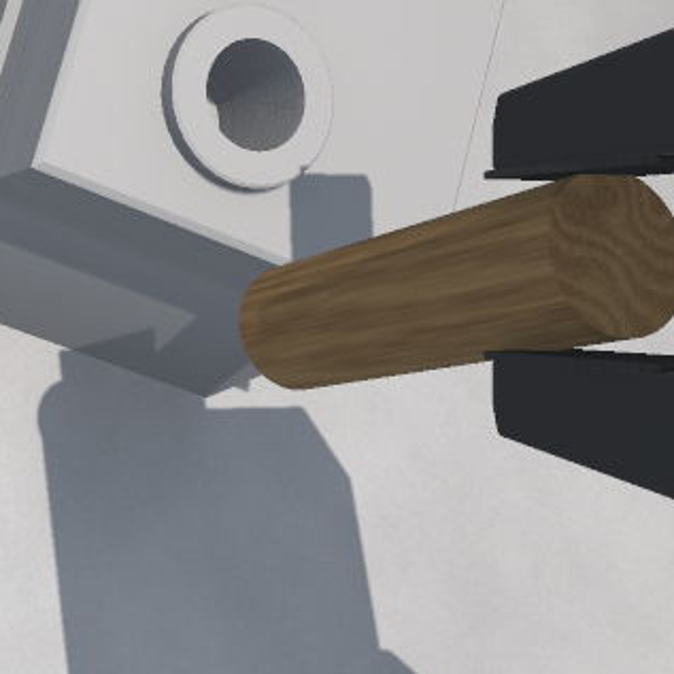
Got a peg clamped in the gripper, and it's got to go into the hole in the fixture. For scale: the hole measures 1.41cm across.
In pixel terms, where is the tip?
[294, 327]
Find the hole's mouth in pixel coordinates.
[256, 94]
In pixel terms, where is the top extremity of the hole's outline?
[246, 38]
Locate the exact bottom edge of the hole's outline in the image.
[266, 151]
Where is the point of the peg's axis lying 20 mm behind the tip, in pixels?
[419, 298]
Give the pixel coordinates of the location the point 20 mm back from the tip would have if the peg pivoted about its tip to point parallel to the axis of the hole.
[422, 323]
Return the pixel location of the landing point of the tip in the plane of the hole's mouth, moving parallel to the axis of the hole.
[213, 330]
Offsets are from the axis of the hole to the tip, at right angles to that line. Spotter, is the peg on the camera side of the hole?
Yes
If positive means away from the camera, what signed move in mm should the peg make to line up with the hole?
+11.9 mm
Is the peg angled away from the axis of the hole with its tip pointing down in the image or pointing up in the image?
down
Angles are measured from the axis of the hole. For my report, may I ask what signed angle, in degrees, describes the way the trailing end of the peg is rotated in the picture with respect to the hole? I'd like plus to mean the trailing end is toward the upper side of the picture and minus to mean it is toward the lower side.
+7°
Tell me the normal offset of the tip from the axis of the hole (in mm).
29.7
